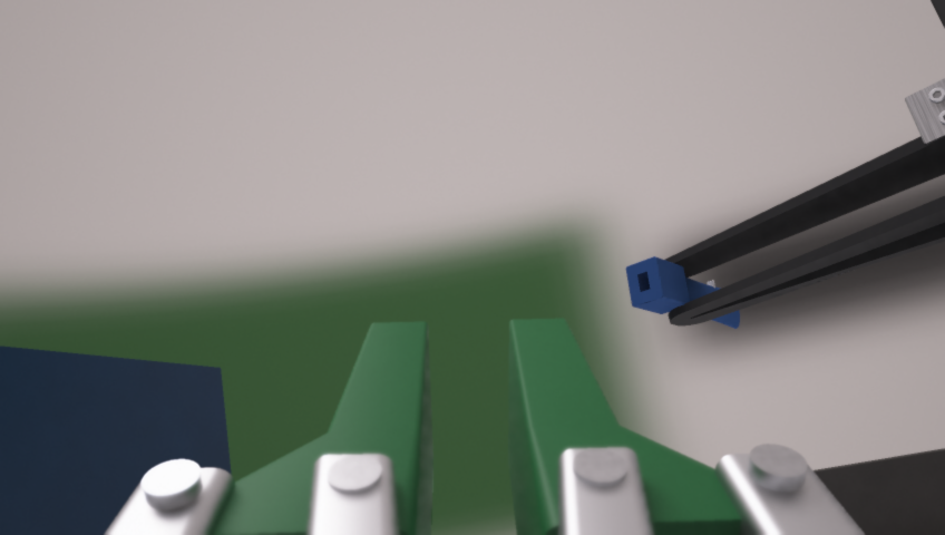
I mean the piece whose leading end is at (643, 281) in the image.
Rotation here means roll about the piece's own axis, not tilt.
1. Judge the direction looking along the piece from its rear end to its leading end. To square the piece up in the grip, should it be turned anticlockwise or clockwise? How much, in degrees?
Clockwise, 4°
